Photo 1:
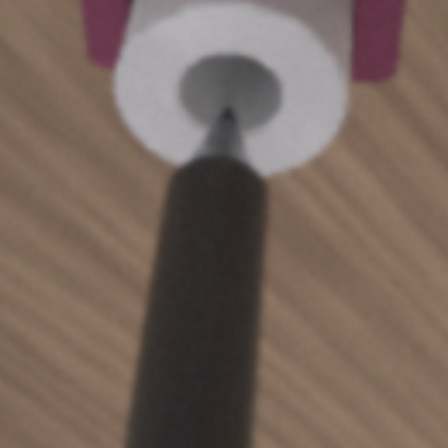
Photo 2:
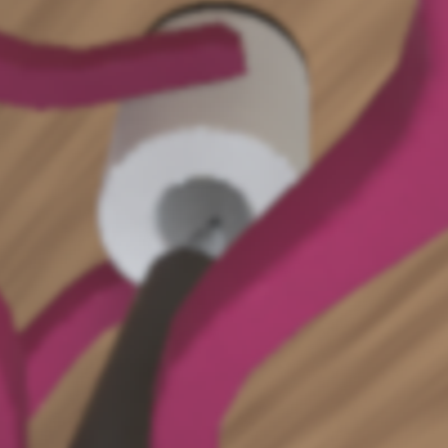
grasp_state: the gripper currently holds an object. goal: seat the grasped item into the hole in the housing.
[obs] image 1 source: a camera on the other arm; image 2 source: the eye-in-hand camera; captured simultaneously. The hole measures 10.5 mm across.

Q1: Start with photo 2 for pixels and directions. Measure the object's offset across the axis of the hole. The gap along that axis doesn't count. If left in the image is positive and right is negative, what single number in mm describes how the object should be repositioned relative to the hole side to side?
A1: +1 mm
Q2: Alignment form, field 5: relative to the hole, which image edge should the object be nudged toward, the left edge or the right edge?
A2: Left edge
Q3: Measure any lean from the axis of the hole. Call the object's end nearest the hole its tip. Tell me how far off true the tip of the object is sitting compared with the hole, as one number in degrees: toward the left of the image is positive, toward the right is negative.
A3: -9°
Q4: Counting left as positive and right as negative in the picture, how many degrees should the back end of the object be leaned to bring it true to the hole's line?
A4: -9°
